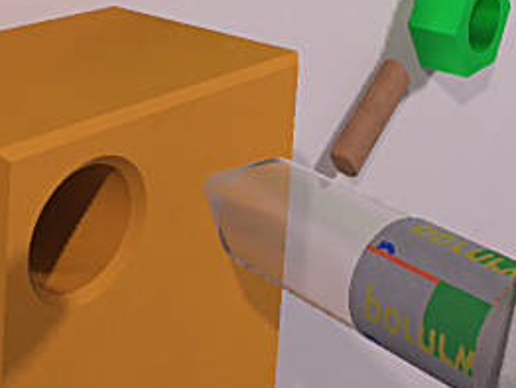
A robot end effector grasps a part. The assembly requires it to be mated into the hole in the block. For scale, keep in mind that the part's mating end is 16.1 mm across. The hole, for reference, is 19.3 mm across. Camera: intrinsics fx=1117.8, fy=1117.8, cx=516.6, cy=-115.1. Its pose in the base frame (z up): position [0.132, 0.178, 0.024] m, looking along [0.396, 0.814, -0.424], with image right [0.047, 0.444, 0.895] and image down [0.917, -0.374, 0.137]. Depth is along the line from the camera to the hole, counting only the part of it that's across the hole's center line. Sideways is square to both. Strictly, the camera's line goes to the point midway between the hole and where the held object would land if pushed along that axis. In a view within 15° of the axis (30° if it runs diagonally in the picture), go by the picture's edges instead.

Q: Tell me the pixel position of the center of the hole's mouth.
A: (90, 231)
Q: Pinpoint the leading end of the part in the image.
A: (213, 184)
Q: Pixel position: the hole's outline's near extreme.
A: (46, 218)
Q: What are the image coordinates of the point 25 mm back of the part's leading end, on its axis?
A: (308, 232)
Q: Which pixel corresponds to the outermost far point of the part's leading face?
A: (223, 188)
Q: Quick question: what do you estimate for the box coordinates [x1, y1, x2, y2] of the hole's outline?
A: [37, 166, 138, 297]
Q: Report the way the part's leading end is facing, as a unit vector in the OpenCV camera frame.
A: [-0.72, -0.09, 0.69]
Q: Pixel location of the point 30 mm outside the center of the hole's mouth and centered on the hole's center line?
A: (251, 289)
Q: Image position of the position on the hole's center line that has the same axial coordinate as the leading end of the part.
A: (136, 247)
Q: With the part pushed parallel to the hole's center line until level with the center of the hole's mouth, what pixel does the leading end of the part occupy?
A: (170, 170)
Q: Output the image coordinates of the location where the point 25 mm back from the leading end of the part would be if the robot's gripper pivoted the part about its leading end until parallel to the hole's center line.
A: (345, 226)
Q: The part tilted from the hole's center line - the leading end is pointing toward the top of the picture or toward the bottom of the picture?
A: up
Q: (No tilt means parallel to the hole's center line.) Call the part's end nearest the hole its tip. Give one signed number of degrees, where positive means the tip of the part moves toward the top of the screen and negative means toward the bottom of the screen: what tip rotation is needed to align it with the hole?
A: -6
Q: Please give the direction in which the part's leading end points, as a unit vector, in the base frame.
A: [0.15, 0.27, -0.95]
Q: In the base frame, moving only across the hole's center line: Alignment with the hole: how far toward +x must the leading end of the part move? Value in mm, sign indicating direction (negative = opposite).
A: -0.9
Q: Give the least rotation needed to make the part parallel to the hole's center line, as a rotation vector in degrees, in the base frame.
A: [-16, 9, 0]
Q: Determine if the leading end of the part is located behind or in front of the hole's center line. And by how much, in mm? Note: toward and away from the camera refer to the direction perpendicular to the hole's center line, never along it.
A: 11.7 mm behind
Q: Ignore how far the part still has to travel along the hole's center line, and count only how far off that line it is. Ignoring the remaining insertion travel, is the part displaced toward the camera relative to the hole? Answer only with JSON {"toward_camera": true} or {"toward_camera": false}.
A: {"toward_camera": false}
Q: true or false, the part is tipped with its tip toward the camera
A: false
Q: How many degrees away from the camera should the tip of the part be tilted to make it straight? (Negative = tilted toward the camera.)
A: -17°
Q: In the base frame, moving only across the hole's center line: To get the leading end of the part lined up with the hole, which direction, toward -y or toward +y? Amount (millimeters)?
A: 16.8 mm -y
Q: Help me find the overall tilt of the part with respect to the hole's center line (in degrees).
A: 18
